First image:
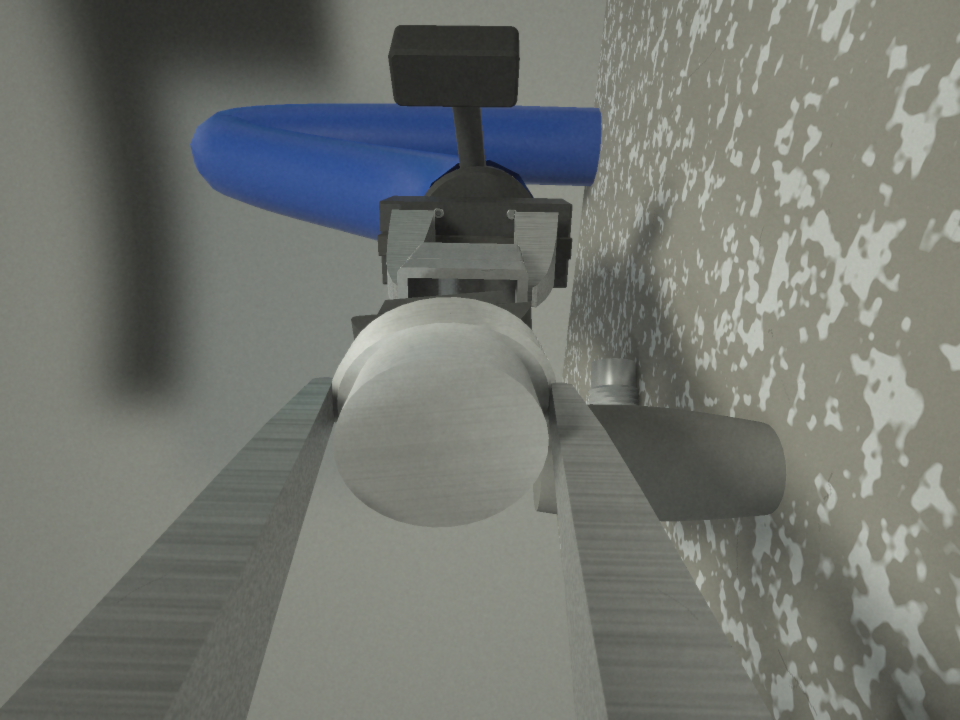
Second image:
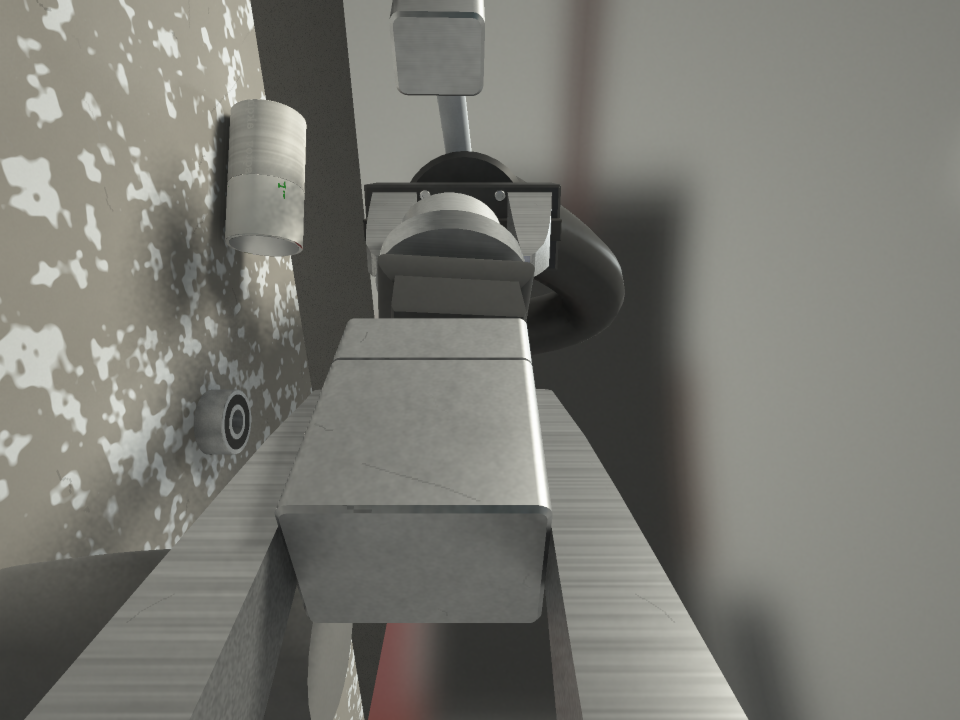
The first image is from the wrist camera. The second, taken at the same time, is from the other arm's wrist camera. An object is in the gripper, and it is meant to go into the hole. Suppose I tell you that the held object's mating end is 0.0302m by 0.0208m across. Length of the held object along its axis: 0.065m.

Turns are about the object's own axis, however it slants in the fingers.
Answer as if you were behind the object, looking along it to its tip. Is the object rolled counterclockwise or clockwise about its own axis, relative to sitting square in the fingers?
counterclockwise
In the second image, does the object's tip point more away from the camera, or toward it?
toward
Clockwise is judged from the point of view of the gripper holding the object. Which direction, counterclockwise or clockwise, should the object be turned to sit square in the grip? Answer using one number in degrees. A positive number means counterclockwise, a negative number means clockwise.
-5
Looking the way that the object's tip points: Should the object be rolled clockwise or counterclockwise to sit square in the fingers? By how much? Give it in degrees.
clockwise, 5 deg
